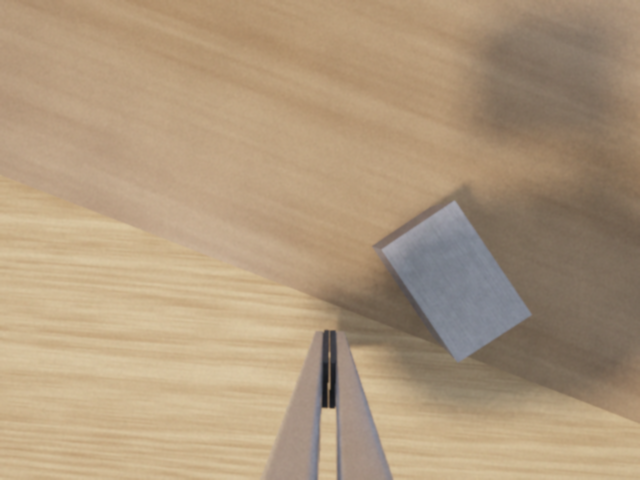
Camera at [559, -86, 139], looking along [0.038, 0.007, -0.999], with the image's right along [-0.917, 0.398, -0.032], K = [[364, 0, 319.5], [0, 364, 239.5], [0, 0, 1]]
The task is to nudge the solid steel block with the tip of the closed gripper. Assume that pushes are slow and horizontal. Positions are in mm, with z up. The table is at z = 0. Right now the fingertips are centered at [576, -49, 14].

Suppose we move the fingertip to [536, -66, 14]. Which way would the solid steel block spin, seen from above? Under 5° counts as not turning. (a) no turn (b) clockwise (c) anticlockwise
b
